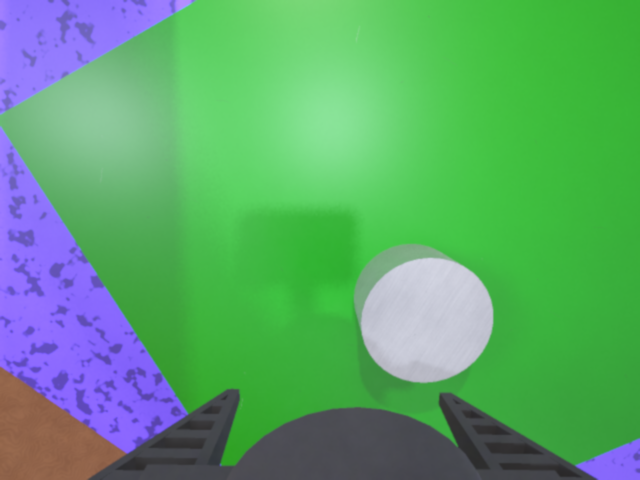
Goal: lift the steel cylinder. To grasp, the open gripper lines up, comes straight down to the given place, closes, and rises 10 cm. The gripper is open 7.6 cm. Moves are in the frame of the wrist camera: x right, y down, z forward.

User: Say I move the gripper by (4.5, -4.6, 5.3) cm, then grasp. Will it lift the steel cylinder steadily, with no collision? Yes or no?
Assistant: No

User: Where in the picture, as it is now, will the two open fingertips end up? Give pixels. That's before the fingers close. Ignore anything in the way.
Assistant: (347, 264) and (489, 267)

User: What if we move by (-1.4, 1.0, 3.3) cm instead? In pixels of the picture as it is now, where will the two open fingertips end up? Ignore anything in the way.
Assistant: (226, 384) and (386, 387)

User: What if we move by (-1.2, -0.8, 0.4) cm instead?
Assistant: (211, 369) and (406, 373)

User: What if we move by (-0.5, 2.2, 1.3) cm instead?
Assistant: (235, 433) and (416, 436)

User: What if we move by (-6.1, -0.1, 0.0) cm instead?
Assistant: (78, 391) and (278, 394)

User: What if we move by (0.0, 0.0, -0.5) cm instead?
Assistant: (236, 400) and (443, 404)

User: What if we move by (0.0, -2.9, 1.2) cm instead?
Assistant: (246, 312) and (429, 316)
